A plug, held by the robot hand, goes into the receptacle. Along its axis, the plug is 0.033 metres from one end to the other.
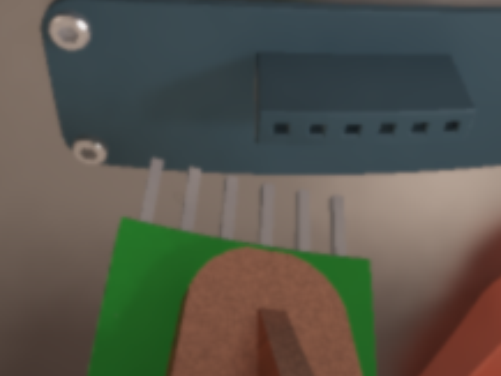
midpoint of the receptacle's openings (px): (369, 130)
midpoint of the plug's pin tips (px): (249, 182)
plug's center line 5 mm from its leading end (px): (247, 214)
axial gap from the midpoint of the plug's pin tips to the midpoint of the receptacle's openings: 6.8 mm
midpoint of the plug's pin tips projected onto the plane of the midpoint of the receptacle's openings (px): (249, 146)
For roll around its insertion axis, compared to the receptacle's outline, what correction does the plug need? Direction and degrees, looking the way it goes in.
Counterclockwise 14.1°
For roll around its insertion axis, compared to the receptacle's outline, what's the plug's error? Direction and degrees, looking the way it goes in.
Clockwise 14.1°
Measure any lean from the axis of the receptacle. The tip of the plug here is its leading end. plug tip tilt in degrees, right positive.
4.8
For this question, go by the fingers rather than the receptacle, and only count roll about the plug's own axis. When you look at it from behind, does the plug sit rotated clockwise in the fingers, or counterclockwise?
counterclockwise
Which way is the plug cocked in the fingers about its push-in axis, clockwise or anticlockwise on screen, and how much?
anticlockwise, 2.3°
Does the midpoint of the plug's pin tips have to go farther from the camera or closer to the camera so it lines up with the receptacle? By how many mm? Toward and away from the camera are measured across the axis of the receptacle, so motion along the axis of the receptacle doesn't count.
0.1 mm closer
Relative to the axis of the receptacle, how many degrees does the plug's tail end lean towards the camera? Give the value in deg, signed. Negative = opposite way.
-7.6
